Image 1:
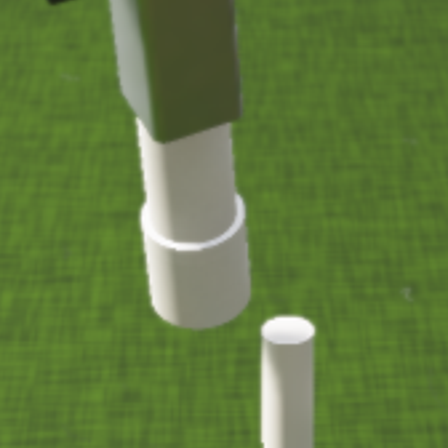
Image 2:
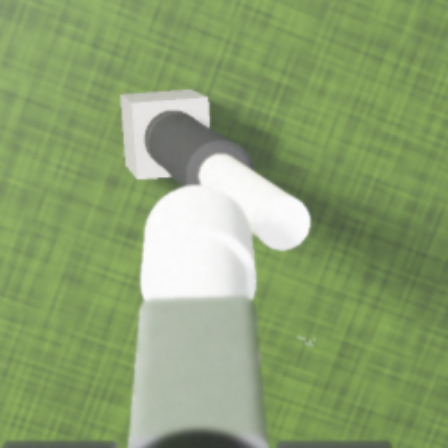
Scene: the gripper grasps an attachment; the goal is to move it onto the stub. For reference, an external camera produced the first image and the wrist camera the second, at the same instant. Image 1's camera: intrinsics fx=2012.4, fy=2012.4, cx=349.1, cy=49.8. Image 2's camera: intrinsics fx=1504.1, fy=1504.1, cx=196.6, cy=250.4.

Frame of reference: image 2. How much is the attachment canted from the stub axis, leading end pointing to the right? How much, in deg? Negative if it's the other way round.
+7.7

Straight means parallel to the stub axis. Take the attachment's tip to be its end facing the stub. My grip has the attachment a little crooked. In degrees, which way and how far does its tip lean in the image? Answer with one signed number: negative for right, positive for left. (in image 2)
-7.7°

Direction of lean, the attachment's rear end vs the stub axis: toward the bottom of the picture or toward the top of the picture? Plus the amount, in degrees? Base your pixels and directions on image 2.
down, 12.3 degrees
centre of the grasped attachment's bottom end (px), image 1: (201, 294)
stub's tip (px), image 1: (287, 330)
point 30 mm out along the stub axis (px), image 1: (286, 84)
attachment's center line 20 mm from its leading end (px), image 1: (187, 154)
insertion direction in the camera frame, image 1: [-0.01, 0.91, 0.41]
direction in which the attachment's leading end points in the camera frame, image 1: [0.03, 0.78, 0.62]
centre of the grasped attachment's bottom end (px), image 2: (198, 235)
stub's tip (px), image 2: (282, 223)
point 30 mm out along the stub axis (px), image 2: (349, 274)
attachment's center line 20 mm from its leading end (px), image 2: (198, 318)
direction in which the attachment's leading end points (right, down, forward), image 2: [0.00, -0.37, 0.93]
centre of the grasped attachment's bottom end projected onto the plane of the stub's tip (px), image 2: (189, 224)
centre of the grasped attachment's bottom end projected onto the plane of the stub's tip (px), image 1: (202, 350)
